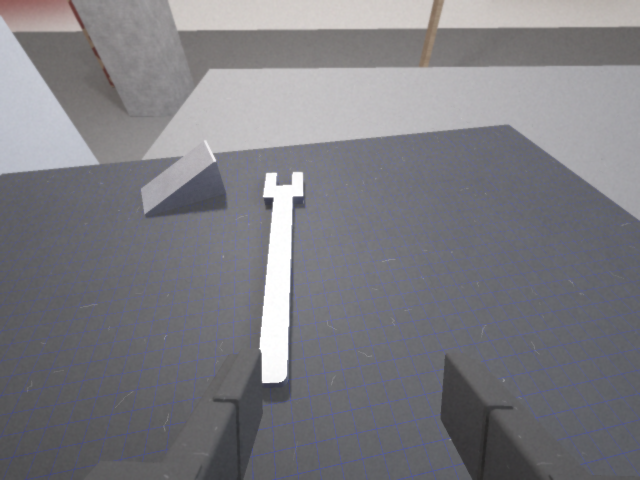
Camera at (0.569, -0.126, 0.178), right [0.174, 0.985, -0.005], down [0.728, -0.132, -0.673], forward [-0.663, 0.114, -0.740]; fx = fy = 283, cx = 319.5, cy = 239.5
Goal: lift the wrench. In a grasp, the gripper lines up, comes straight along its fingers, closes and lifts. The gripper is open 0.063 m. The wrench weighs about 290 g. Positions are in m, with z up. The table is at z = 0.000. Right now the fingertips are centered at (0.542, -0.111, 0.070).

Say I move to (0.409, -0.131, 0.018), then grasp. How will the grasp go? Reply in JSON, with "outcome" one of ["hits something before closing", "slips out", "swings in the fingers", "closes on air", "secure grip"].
{"outcome": "secure grip"}

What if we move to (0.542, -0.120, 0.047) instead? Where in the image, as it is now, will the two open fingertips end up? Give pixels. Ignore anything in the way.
(248, 403) and (403, 407)

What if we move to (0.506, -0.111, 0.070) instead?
(259, 295) and (404, 298)
